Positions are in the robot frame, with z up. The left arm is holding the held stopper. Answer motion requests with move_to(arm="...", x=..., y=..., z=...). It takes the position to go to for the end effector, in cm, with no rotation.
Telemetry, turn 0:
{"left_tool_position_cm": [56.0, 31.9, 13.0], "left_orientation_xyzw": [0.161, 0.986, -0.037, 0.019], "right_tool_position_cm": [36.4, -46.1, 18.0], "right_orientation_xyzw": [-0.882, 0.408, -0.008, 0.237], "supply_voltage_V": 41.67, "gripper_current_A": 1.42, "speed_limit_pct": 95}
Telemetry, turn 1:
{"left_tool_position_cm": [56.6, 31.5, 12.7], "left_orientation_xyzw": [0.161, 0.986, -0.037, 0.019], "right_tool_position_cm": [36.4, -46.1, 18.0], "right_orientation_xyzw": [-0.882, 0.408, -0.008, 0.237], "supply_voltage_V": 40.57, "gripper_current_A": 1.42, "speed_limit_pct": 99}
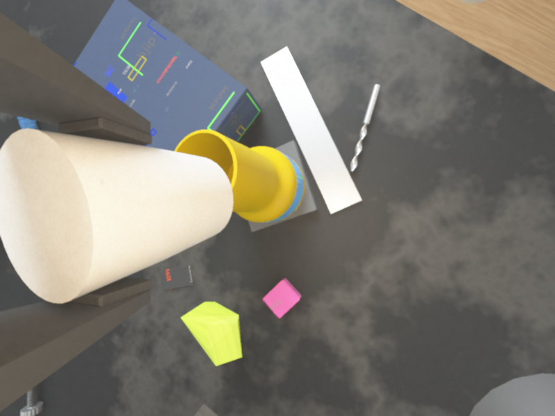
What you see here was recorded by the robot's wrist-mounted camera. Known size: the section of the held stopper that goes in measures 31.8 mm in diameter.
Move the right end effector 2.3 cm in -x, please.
move_to(arm="right", x=34.1, y=-46.1, z=18.0)

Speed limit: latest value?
99%
